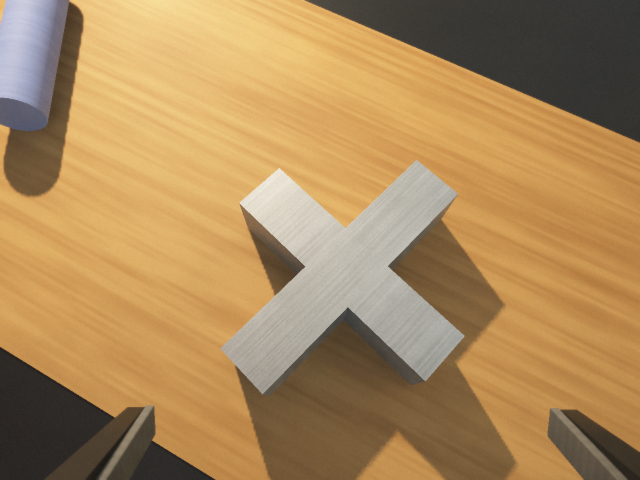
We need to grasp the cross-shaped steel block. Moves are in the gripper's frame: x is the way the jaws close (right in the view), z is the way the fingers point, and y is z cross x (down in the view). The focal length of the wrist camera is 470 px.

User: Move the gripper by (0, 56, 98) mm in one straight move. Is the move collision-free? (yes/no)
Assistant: yes

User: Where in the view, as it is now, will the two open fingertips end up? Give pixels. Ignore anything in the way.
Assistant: (230, 415) and (435, 416)

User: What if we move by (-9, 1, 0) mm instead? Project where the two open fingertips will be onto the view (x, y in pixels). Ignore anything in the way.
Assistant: (117, 421) and (510, 423)

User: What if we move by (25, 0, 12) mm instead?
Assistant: (261, 394) and (614, 396)

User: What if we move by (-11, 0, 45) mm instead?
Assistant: (168, 346) and (453, 348)

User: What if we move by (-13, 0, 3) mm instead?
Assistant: (104, 413) and (490, 415)
